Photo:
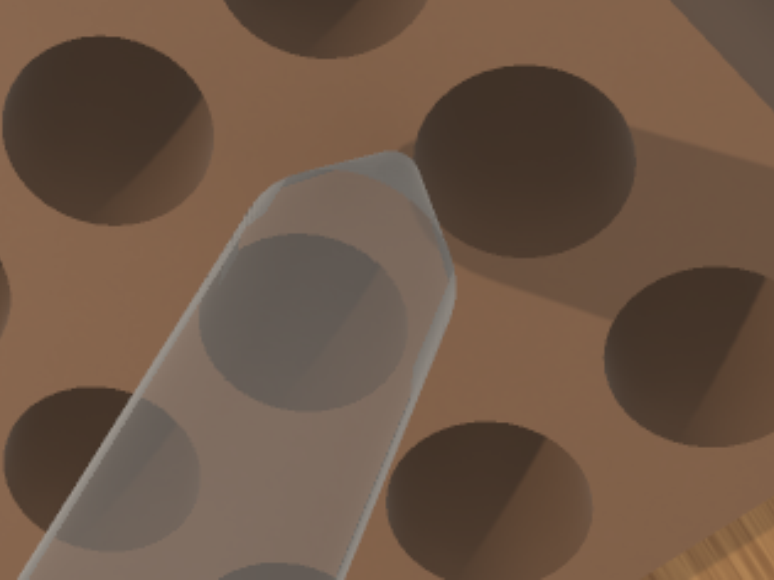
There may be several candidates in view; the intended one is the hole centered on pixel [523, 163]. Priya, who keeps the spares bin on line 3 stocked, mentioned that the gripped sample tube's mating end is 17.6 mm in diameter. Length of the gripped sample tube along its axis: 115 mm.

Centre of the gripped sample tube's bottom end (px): (394, 173)
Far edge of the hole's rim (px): (530, 257)
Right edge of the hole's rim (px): (635, 156)
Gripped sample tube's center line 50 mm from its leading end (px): (201, 550)
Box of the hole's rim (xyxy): [413, 65, 635, 258]
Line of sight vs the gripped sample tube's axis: 32 degrees
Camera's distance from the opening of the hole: 17.4 cm
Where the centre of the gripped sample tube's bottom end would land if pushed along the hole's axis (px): (393, 156)
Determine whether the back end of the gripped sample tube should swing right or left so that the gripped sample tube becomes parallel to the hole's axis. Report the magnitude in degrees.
Right, 15 degrees
